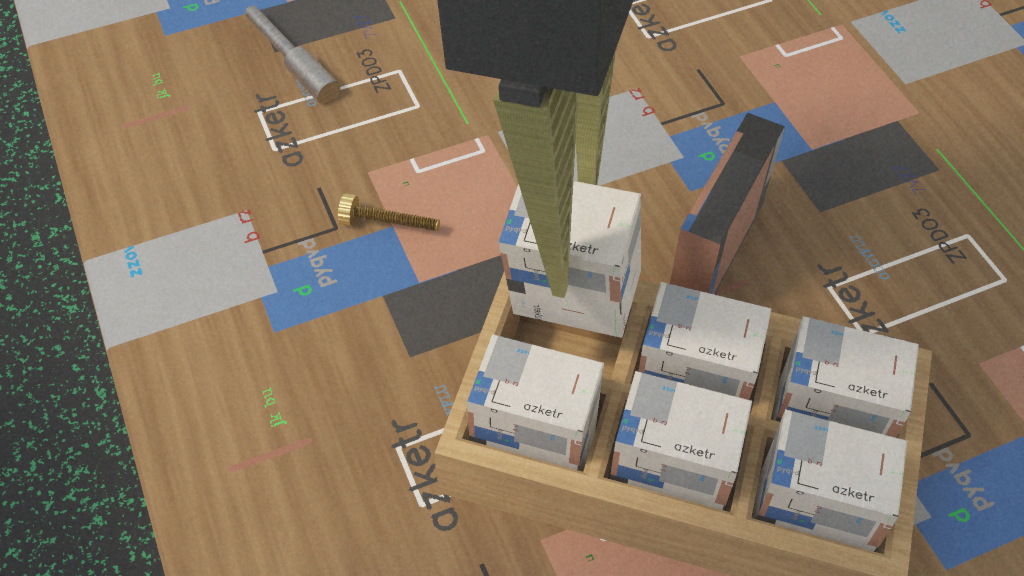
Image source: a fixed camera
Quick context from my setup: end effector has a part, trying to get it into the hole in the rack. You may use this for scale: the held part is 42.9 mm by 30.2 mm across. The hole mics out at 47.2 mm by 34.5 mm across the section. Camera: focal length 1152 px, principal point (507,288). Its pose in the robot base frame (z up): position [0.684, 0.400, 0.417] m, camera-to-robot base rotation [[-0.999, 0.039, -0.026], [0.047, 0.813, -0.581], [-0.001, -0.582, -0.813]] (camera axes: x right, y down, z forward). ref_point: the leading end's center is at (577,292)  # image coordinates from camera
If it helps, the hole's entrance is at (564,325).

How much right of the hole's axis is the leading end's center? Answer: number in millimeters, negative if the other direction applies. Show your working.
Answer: Leading end at (577,292), hole at (564,325)
Gap along the axis ≈ 20.1 mm
Pushed straight in, it lands at (575,321)
Its miss has a component of 10.2 px right
Scale that way ≈ 2.5 px/mm
Offset = 10.2 / 2.5 = 4.1 mm
Answer: 4.1
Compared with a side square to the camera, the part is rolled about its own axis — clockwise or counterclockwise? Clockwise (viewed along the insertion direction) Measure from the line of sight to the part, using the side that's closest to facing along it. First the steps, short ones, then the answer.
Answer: Across its leading end, its midline runs from (525,281) to (630,303)
Square to the camera, that would run from (523,297) to (631,287)
So it's rolled about 20° clockwise
Answer: Clockwise
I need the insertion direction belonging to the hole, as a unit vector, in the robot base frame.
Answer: [0.00, 0.00, -1.00]
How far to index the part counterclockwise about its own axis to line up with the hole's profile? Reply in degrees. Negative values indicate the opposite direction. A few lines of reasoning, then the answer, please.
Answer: Across its leading end, its midline runs from (525,281) to (630,303)
Matched to the hole, that would run from (525,281) to (630,303)
So it's rolled about 0°
Answer: 0
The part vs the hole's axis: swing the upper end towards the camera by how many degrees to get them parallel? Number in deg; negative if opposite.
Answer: -7
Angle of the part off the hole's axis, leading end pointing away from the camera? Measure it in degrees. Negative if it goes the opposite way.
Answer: 7
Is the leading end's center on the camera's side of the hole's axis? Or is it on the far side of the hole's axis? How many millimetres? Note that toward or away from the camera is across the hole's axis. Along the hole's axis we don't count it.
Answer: 2.3 mm to the far side
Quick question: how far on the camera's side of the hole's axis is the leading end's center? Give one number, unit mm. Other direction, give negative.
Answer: -2.3
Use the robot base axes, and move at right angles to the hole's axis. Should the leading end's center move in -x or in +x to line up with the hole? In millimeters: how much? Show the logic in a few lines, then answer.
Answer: Move right ≈ -4.1 mm, along [-0.99, 0.14, 0.00]
Move away from the camera ≈ -2.3 mm, along [-0.14, -0.99, 0.00]
x: -4.1 × -0.99 + -2.3 × -0.14 = 4.4 mm
Answer: 4.4 mm +x
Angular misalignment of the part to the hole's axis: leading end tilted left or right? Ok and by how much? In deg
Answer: 5° right
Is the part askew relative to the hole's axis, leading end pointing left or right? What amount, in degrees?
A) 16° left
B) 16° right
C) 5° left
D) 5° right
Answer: D
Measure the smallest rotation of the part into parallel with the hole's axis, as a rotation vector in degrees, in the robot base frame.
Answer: [7, -6, 0]
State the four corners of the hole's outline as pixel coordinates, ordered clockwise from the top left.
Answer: (520,278), (632,305), (611,375), (495,345)
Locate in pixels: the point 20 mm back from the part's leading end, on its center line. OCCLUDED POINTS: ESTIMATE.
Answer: (575,266)
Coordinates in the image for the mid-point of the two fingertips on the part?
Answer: (573,252)
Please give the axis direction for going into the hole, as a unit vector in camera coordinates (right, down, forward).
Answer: [0.00, 0.58, 0.81]
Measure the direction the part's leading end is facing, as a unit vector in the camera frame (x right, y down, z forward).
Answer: [0.10, 0.48, 0.87]
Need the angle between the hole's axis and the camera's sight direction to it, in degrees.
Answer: 34
